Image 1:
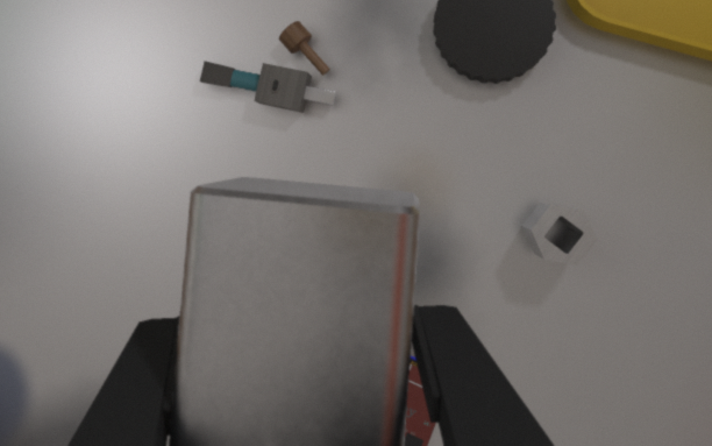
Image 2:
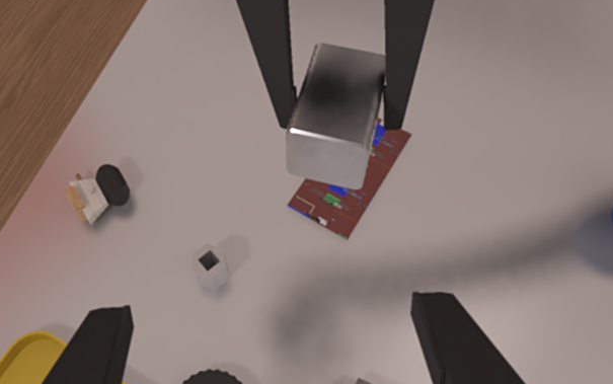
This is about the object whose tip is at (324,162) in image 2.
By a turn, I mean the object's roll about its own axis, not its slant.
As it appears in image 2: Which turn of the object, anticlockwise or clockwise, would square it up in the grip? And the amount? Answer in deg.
10 deg anticlockwise
